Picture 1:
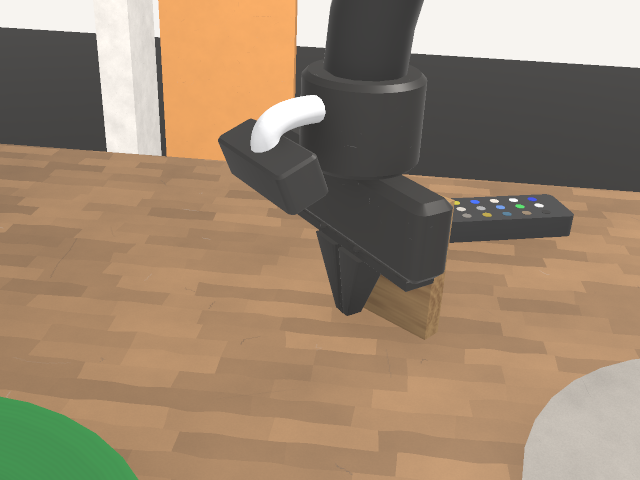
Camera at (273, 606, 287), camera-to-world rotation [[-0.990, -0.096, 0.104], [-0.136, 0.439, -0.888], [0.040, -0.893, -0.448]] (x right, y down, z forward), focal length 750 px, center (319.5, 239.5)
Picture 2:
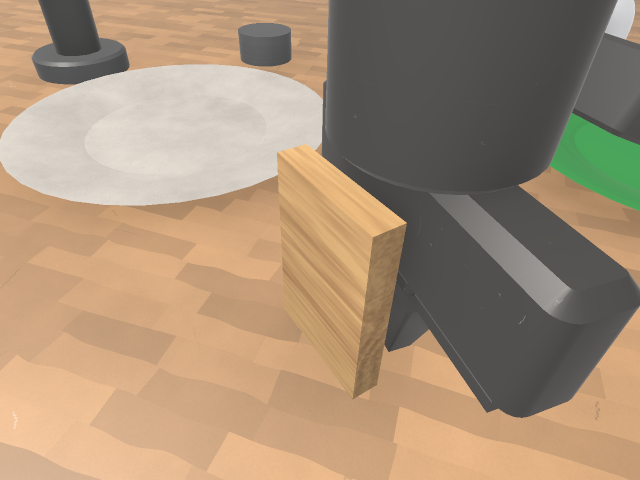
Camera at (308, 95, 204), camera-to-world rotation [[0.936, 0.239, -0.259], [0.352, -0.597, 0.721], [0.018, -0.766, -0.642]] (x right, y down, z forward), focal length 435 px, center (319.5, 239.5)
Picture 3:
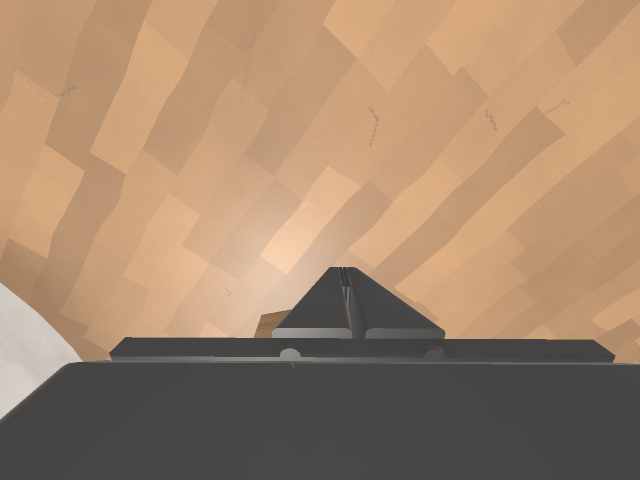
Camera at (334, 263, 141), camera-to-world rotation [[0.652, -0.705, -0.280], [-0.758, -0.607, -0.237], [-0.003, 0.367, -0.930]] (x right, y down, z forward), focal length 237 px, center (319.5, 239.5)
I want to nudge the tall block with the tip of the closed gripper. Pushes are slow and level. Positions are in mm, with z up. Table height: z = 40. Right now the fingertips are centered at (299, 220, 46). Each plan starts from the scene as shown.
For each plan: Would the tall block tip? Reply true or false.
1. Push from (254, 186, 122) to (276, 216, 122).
true
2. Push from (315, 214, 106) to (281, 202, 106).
true
